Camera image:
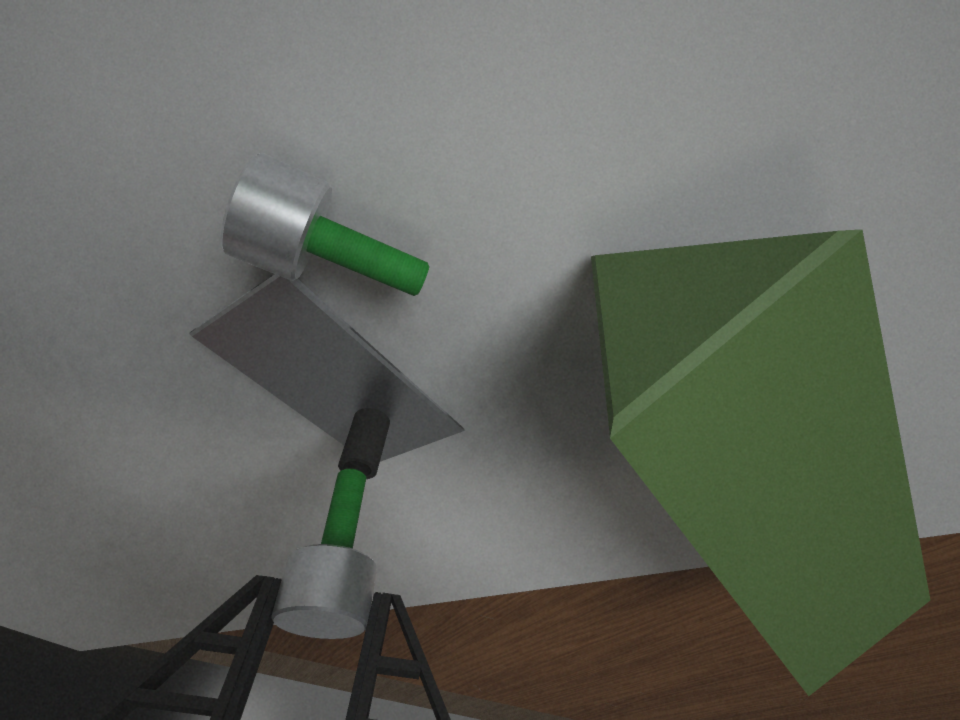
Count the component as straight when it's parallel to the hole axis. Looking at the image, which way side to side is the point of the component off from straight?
Left

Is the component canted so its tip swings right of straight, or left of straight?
Left

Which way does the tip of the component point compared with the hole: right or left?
Left

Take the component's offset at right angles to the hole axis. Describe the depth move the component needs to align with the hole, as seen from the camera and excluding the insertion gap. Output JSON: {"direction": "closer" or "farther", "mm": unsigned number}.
{"direction": "farther", "mm": 4.3}

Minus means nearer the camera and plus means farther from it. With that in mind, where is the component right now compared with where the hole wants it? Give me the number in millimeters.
-4.3 mm

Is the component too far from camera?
No

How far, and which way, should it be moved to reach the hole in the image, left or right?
0.7 mm right

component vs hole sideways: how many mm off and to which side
0.7 mm, left

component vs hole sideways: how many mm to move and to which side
0.7 mm, right
